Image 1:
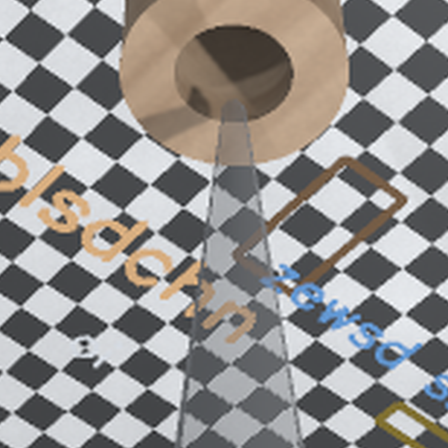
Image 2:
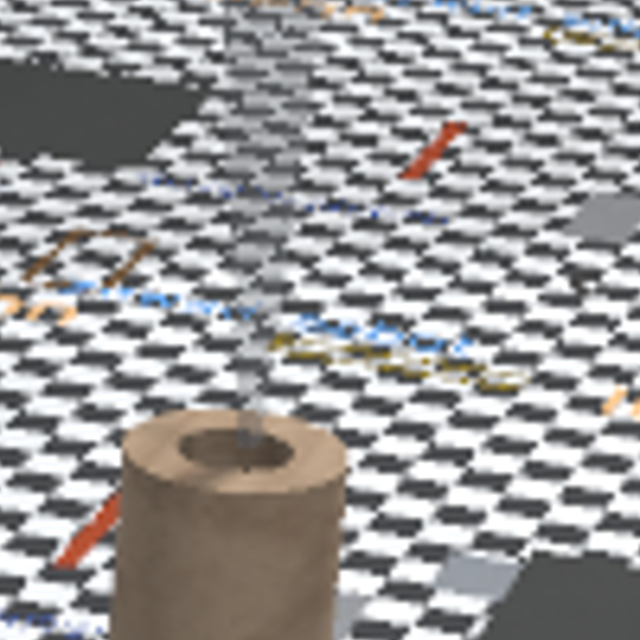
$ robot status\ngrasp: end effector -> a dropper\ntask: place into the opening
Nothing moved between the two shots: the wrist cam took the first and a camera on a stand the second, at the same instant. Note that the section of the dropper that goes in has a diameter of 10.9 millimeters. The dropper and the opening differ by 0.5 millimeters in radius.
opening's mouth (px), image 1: (233, 74)
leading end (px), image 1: (233, 108)
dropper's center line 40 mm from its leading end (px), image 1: (238, 405)
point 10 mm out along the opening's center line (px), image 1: (234, 137)
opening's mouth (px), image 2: (235, 449)
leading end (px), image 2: (248, 444)
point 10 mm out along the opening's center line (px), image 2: (243, 356)
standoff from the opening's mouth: 1.7 mm
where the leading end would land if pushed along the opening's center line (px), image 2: (247, 460)
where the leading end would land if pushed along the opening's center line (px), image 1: (233, 98)
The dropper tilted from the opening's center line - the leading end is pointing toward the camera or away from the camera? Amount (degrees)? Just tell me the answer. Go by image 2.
toward, 3°
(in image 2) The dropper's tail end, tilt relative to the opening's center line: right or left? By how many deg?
left, 1°
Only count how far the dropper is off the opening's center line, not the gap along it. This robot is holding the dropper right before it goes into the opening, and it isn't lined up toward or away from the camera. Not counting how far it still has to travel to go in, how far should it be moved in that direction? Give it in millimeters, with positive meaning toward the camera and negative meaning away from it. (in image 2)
-2.6 mm
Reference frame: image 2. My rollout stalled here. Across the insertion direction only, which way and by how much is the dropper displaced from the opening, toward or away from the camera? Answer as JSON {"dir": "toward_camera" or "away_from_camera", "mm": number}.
{"dir": "toward_camera", "mm": 2.6}
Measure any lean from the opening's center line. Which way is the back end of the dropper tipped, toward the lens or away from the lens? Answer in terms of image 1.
Toward the lens
